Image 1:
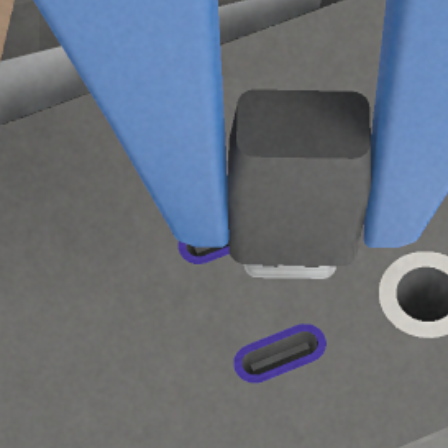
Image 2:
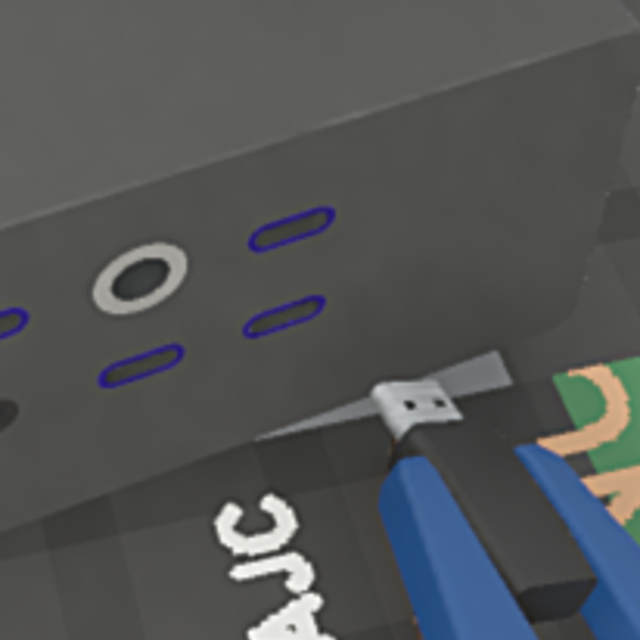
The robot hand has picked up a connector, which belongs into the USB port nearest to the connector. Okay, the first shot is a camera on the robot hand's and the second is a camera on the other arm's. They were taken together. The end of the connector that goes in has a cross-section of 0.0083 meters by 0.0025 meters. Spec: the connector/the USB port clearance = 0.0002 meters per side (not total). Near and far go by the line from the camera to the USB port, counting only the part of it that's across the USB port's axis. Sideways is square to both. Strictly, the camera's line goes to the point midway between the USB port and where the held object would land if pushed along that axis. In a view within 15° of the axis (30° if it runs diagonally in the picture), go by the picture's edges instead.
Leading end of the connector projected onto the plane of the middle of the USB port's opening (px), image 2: [295, 212]

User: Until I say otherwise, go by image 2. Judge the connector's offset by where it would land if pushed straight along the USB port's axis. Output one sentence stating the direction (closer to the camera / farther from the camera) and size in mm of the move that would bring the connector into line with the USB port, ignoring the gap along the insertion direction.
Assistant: Move it 2.3 mm farther from the camera.

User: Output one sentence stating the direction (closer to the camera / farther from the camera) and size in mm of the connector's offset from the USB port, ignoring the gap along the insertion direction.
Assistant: The connector is 2.3 mm closer to the camera.
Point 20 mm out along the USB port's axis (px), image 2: [377, 371]
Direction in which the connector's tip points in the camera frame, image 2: [-0.42, -0.60, 0.67]

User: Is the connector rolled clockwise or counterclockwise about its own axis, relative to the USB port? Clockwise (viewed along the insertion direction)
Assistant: Clockwise

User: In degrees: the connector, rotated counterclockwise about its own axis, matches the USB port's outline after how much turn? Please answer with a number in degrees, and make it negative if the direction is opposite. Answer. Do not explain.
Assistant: 24

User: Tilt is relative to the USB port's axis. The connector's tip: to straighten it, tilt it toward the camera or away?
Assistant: Toward, by 5°.

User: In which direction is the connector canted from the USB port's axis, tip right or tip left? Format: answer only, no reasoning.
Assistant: Left

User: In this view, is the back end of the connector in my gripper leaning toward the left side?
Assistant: No
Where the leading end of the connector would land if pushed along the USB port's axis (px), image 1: [287, 375]
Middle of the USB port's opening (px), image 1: [280, 353]
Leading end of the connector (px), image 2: [403, 389]
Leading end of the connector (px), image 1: [289, 266]

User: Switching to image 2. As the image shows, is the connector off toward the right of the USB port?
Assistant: Yes

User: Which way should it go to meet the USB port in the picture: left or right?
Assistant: Left
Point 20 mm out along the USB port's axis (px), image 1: [280, 264]
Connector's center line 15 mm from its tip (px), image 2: [481, 504]
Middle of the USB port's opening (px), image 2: [291, 229]
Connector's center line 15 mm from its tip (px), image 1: [296, 193]
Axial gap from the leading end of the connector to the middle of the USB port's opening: 0.0244 m

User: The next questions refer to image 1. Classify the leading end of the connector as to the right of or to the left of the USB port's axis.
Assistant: Right

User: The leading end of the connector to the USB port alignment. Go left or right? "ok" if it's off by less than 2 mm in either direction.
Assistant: ok
